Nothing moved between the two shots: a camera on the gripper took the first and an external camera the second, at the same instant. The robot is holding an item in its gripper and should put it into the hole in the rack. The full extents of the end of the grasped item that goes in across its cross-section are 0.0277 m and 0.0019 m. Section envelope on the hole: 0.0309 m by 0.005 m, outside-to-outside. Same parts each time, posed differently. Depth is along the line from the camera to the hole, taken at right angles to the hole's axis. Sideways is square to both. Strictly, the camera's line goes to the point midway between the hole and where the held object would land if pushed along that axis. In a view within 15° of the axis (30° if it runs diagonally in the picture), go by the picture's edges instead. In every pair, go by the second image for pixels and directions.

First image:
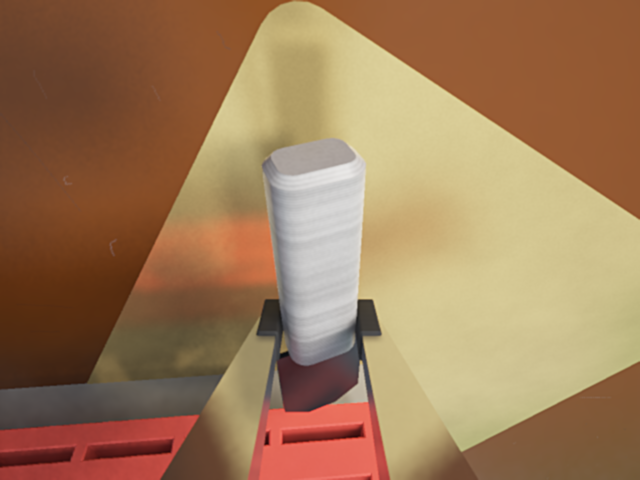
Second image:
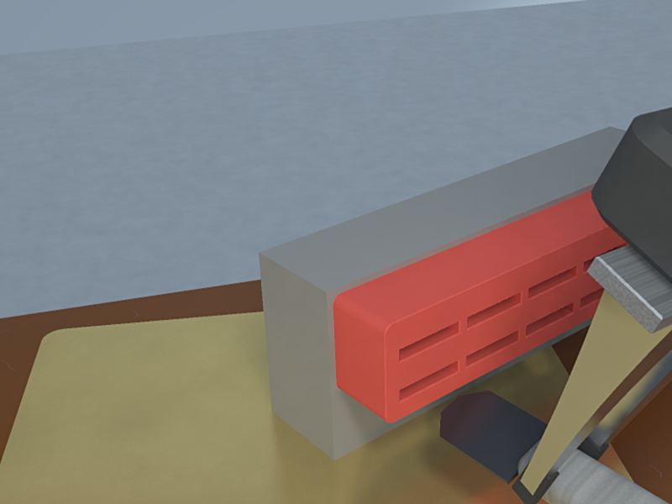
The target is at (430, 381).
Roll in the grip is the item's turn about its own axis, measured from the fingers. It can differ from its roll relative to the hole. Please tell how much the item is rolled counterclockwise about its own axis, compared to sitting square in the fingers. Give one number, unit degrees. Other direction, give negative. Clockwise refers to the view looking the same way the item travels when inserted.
22
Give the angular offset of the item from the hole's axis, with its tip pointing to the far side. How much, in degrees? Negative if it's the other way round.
-2
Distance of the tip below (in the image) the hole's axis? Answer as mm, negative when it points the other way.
4
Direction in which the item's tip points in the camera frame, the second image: [-0.63, -0.34, 0.70]
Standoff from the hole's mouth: 11 mm

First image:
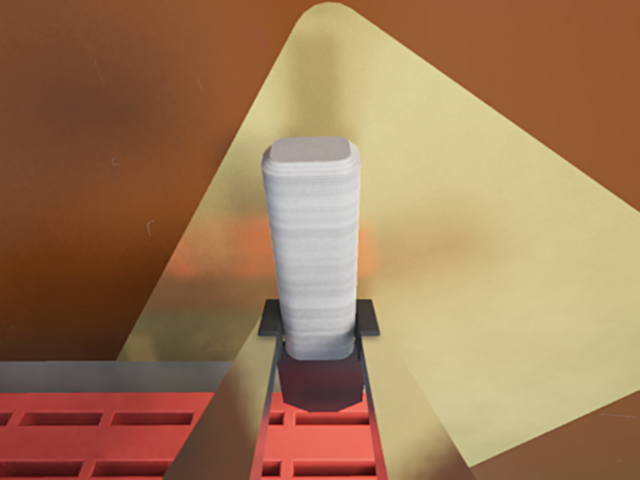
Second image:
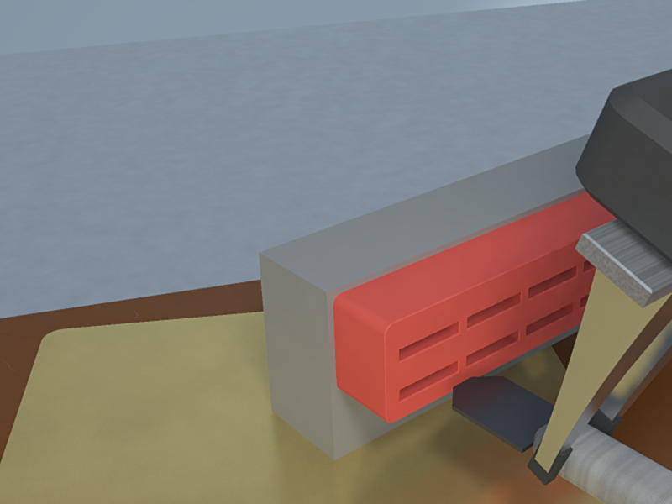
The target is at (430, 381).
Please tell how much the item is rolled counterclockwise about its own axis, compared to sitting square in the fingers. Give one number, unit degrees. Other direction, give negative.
0
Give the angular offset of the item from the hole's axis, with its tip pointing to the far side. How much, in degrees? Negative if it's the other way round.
-2
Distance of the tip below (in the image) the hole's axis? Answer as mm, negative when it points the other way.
-6
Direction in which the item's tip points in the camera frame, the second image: [-0.64, -0.34, 0.69]
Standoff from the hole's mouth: 13 mm

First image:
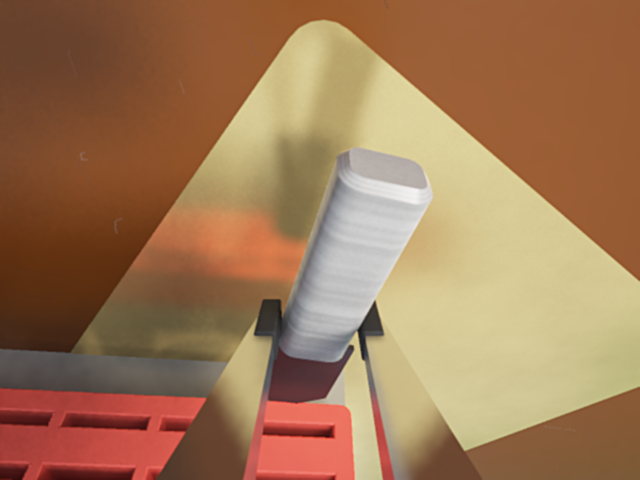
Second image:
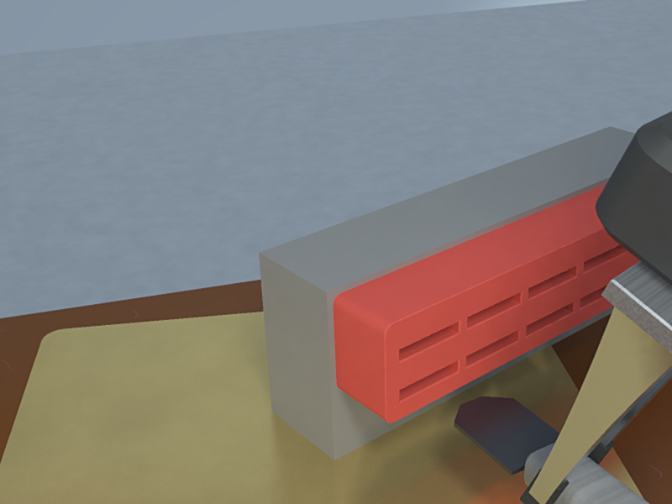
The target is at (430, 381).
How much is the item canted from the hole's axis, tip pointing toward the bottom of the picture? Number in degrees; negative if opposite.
-6
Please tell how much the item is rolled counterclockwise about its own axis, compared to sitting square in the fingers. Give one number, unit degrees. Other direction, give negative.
0
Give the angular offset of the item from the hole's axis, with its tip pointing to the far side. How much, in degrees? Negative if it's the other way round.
6
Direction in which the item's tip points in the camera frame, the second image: [-0.49, -0.36, 0.79]
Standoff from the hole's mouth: 17 mm

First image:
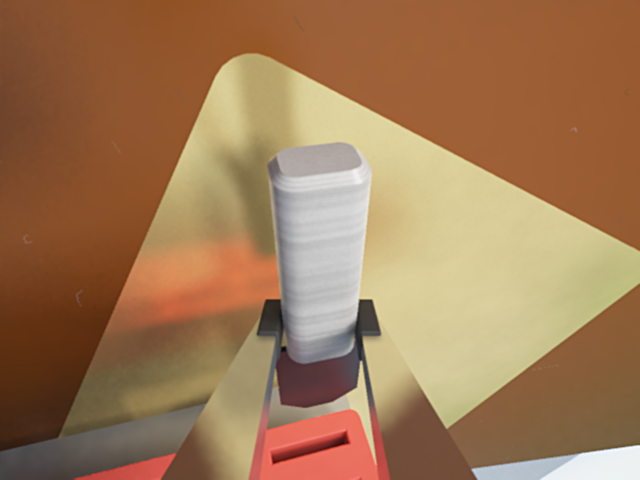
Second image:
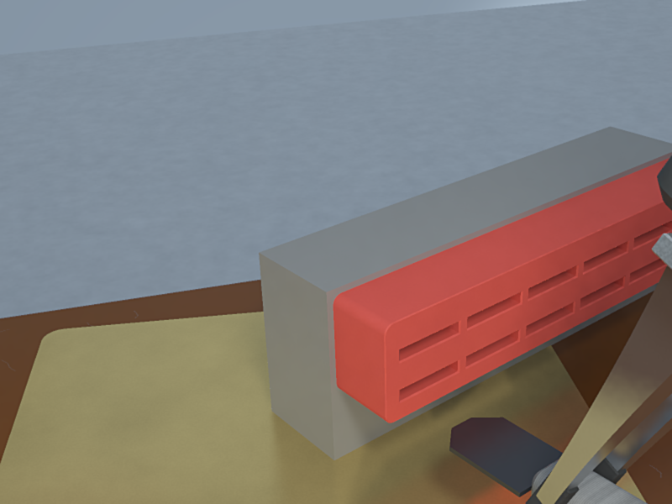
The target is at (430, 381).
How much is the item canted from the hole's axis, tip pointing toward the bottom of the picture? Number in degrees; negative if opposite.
0
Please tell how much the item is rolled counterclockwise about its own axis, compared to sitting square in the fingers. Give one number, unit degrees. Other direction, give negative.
13
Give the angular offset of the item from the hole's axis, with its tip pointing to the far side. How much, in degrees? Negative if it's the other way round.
0
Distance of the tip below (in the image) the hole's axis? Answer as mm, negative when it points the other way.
7
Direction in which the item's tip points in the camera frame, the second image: [-0.62, -0.32, 0.72]
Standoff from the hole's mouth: 22 mm

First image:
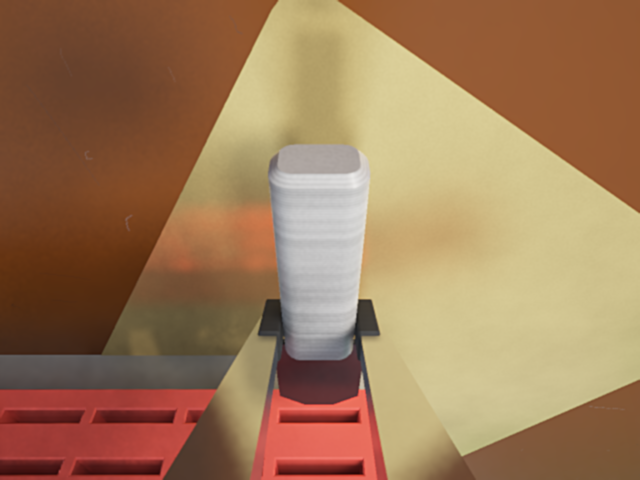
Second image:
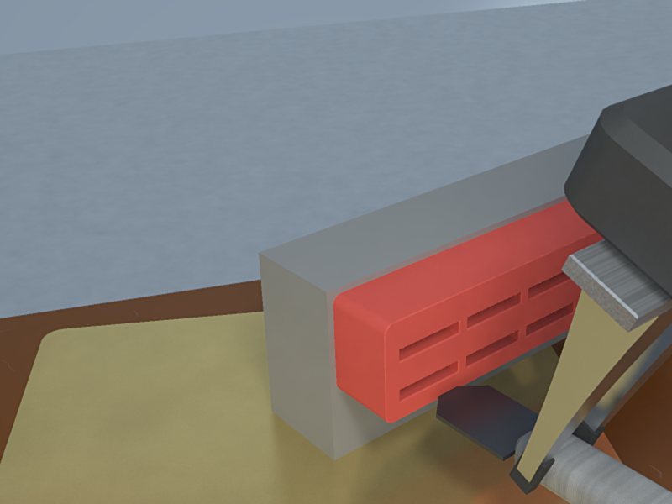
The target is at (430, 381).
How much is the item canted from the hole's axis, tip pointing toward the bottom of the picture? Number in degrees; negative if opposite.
0
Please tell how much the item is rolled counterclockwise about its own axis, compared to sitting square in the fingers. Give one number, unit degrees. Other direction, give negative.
0
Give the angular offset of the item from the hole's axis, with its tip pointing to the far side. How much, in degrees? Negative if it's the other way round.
0
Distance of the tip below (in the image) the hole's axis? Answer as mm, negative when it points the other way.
0
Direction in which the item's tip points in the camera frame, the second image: [-0.62, -0.33, 0.72]
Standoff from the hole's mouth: 10 mm
